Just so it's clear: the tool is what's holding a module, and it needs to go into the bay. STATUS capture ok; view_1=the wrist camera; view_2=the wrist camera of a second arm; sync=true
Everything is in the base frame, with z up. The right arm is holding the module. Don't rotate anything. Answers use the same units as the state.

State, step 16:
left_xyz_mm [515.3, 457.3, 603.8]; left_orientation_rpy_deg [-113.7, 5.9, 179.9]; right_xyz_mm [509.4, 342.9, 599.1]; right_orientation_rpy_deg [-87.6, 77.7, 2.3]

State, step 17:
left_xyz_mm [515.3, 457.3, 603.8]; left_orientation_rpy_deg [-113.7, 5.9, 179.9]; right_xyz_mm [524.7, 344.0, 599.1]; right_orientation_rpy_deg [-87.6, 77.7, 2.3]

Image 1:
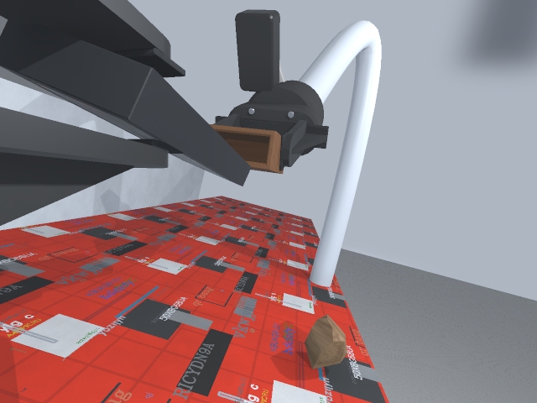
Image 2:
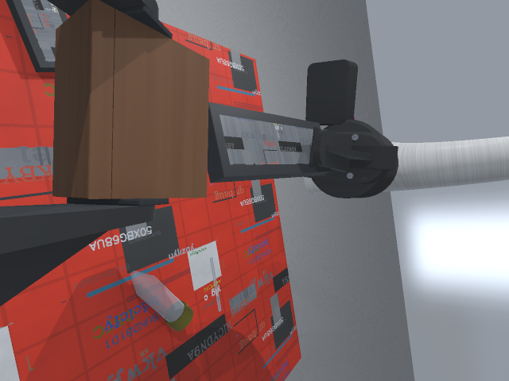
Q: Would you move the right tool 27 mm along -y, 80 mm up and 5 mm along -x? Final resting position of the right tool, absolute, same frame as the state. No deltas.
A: [519.7, 317.0, 679.1]
